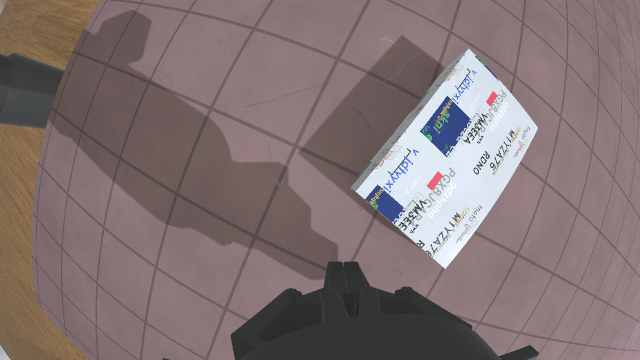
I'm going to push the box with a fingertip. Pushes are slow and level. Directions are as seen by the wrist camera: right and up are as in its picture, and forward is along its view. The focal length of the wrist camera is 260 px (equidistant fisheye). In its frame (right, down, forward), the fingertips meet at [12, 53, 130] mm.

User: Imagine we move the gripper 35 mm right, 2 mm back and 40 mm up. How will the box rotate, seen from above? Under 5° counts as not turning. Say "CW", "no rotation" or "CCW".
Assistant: no rotation

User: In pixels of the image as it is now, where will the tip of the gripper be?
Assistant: [410, 205]

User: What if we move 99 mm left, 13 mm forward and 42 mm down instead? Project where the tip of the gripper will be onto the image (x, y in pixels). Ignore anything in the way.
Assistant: [191, 320]
